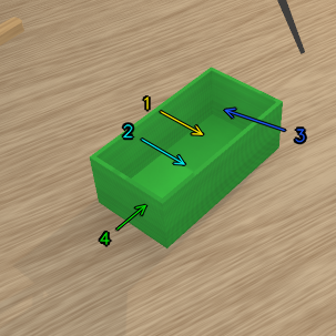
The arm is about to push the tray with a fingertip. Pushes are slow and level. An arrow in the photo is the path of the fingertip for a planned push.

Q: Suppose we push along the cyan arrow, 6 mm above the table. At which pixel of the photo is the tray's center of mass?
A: (190, 157)

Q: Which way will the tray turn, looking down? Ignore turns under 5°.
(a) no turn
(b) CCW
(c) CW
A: a
